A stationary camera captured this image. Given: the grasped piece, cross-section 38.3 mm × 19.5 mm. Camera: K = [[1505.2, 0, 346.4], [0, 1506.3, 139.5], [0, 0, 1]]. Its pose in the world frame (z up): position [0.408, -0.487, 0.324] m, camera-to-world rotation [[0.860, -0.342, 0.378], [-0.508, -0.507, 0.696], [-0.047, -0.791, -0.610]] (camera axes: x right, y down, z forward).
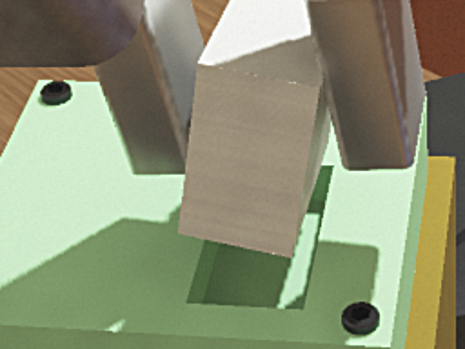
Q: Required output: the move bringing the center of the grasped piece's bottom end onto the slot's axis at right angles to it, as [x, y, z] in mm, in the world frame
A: [0.3, 0.1, 0.0]
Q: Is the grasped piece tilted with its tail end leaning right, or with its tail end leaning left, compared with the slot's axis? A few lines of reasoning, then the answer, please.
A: Lower end at (257, 186)
30 mm back along its center line: (279, 37)
If it were straight, that would be at (242, 46)
The difference has a component of 38.0 px right
At about 6.02 px/mm, that's 38.0 / 6.02 = 6.3 mm
Its tail end leans asin(6.3 / 30) = 12° that way, so its lower end points left
Final answer: right
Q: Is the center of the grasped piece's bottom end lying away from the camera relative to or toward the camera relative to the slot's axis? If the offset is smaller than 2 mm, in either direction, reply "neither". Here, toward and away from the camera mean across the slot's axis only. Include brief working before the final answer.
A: Lower end at (257, 186), slot at (263, 230)
Gap along the axis ≈ 10.7 mm
Pushed straight in, it lands at (262, 231)
Its miss has a component of 0.7 px toward the camera
Scale that way ≈ 3.6 px/mm
Offset = 0.7 / 3.6 = 0.2 mm
Final answer: neither
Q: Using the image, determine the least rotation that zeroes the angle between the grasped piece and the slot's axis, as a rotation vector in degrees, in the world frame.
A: [0, -13, 0]
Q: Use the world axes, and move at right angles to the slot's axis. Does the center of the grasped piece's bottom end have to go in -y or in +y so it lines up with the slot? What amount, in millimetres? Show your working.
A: Move right ≈ 0.3 mm, along [0.91, -0.41, 0.00]
Move away from the camera ≈ 0.2 mm, along [0.41, 0.91, 0.00]
y: 0.3 × -0.41 + 0.2 × 0.91 = 0.1 mm
Final answer: +y, 0.1 mm
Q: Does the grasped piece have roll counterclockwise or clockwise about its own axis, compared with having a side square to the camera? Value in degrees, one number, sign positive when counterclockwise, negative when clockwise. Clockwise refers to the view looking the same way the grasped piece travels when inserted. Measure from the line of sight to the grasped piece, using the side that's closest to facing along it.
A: -7
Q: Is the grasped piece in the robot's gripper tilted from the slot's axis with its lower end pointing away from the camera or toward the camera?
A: toward
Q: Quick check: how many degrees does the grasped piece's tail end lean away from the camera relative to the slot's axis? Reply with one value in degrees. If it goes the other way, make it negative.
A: 5
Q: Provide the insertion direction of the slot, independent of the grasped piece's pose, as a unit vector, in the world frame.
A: [0.00, 0.00, -1.00]
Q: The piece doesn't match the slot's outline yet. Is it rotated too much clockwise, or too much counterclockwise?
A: It's rotated too much clockwise.
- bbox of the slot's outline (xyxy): [185, 161, 334, 309]
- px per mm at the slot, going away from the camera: 3.6
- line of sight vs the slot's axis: 49°
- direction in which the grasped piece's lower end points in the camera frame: [-0.15, 0.85, 0.51]
